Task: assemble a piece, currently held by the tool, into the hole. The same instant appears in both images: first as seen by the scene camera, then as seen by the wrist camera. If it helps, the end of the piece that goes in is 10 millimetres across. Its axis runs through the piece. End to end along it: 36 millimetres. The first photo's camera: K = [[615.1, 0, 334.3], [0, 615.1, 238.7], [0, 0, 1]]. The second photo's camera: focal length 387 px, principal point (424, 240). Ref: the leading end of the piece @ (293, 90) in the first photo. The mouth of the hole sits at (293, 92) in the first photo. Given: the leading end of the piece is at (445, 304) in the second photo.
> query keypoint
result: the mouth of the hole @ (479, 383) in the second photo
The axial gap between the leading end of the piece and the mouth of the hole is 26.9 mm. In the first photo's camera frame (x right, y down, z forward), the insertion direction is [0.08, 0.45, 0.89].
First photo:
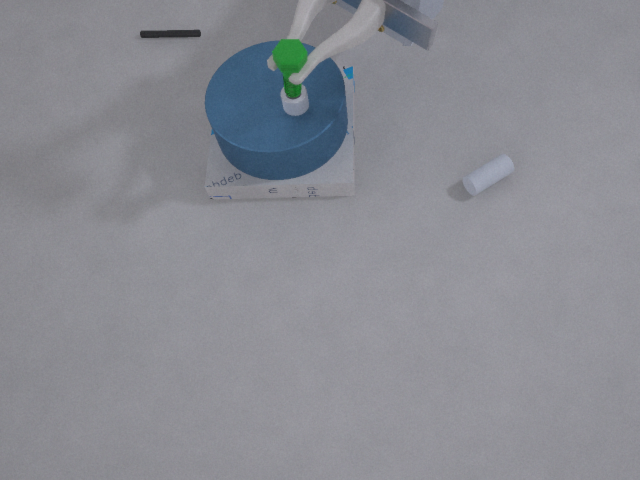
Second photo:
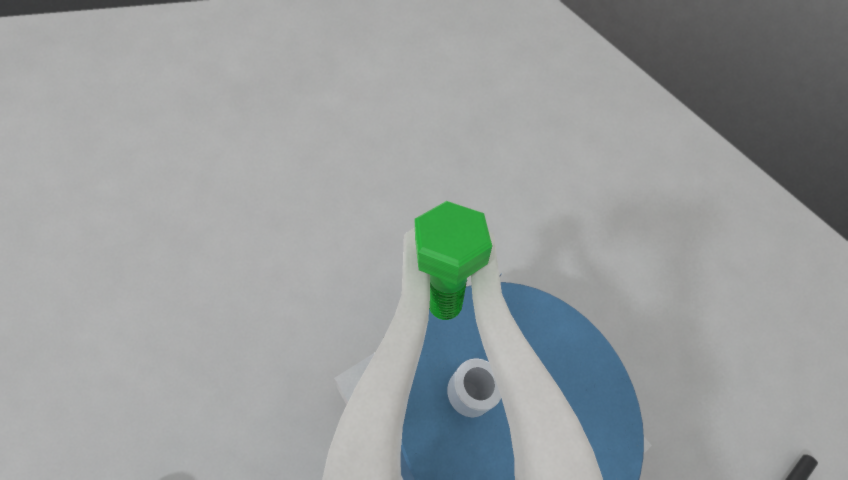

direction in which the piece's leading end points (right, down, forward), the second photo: [0.00, 0.59, 0.81]
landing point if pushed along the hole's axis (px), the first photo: (299, 120)
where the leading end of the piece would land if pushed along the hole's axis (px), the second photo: (431, 337)
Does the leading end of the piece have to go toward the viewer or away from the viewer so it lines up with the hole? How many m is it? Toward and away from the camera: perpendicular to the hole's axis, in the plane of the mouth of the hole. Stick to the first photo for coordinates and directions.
0.022 m away
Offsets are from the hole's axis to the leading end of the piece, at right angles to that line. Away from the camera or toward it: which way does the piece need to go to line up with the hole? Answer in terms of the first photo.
away
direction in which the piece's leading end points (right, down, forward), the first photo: [-0.01, 0.35, 0.94]
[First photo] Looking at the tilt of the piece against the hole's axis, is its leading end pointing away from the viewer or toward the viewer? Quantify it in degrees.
7 deg away
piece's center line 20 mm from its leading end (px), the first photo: (291, 69)
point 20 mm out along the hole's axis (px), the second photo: (497, 366)
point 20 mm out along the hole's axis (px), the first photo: (288, 70)
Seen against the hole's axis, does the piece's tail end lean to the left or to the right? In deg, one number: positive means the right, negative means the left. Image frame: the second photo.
-8
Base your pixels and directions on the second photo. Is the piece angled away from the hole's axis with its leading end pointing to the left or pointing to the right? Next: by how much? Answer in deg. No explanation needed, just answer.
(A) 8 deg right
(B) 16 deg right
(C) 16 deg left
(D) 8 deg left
A
